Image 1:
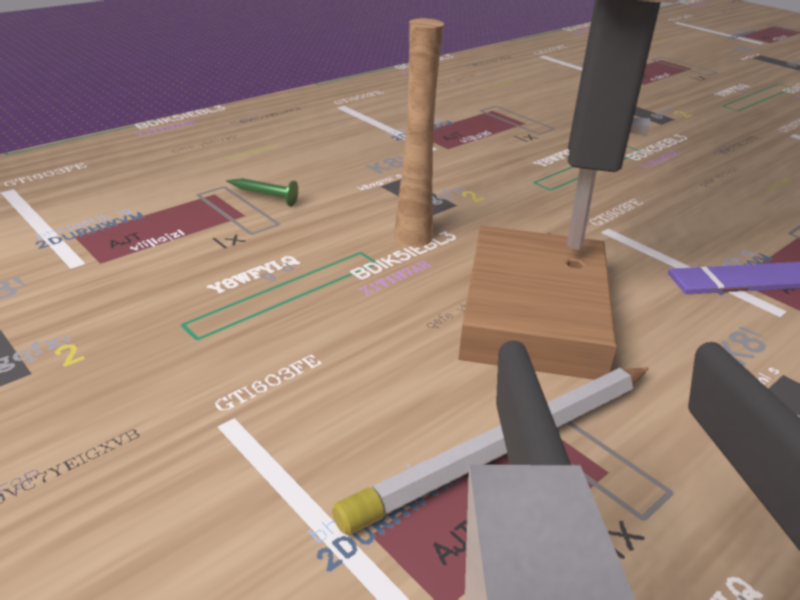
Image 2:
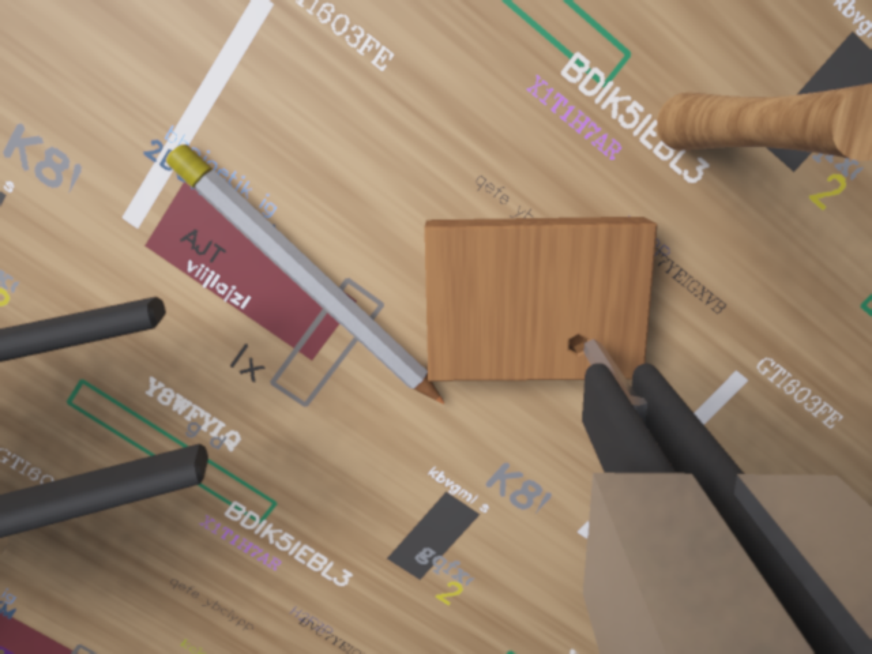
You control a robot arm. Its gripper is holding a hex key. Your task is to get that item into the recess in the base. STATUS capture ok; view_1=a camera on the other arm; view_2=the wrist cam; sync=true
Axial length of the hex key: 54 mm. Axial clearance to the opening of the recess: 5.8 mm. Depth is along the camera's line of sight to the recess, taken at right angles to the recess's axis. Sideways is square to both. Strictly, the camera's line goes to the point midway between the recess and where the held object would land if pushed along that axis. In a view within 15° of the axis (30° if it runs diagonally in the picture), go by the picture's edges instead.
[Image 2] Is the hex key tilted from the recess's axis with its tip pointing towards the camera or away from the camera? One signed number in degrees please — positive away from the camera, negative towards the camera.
+2

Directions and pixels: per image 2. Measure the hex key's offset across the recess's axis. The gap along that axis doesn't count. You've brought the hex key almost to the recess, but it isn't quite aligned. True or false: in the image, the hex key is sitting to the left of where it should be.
False

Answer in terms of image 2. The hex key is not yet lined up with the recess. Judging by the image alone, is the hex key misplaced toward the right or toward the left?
Toward the right

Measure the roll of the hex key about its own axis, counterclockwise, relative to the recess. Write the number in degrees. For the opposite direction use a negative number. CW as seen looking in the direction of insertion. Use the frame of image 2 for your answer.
-1

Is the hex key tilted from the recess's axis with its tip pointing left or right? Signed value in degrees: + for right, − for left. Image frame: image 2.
0

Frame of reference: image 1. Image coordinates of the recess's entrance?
x=575, y=263

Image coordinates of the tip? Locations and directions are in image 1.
x=574, y=246

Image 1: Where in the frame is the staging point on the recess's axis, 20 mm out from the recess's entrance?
x=584, y=219

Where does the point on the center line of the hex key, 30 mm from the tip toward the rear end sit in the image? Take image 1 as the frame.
x=586, y=177

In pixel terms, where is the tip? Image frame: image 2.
x=592, y=347

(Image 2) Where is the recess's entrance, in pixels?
x=578, y=345

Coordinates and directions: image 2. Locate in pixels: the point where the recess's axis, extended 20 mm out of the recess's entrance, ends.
x=591, y=367

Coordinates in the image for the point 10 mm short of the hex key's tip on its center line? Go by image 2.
x=598, y=357

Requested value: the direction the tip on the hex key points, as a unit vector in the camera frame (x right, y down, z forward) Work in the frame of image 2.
[0.04, -0.28, 0.96]

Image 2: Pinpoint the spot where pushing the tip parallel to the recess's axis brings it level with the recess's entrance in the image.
x=588, y=341

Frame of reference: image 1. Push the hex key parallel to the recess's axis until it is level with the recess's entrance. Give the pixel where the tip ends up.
x=572, y=258

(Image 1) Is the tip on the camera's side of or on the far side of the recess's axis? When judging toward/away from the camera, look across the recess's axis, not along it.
Far side

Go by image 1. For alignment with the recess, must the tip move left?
No
